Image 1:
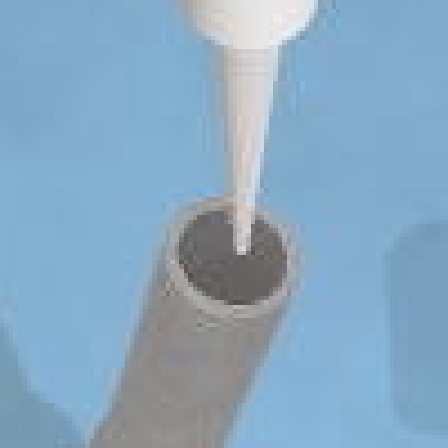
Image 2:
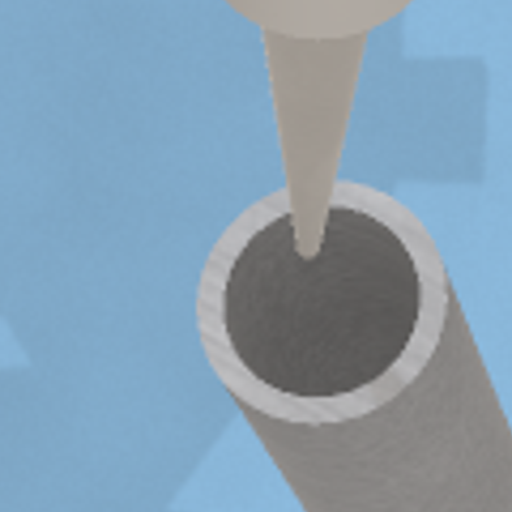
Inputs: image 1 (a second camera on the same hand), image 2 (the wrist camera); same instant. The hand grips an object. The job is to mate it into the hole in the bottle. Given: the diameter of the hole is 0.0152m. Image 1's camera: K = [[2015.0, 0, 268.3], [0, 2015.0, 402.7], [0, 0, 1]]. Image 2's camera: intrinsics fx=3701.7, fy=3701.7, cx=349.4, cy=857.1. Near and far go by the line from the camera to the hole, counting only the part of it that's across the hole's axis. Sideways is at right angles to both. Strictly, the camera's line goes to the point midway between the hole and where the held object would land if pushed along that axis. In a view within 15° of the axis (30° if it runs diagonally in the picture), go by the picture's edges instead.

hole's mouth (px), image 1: x=232, y=256
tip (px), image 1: x=241, y=249
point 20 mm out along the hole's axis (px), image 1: x=262, y=176
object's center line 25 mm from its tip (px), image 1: x=244, y=145
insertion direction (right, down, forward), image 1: [-0.21, 0.44, 0.87]
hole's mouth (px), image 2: x=321, y=301
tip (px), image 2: x=308, y=246
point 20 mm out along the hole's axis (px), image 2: x=274, y=210
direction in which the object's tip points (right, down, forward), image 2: [-0.02, 0.19, 0.98]
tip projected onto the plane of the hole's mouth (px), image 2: x=321, y=272
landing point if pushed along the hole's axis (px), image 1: x=232, y=270
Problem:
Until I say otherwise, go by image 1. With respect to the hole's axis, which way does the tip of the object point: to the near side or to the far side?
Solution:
far side
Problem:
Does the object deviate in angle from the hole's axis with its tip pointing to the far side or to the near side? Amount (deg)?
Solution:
4° to the far side
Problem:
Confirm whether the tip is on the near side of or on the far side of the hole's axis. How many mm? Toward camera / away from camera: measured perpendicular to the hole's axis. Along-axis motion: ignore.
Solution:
2.2 mm to the near side
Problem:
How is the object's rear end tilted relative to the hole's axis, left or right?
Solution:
left
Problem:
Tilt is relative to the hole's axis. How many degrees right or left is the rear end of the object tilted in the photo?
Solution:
10° left.
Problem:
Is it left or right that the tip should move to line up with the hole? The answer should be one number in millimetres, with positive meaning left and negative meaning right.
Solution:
0.7
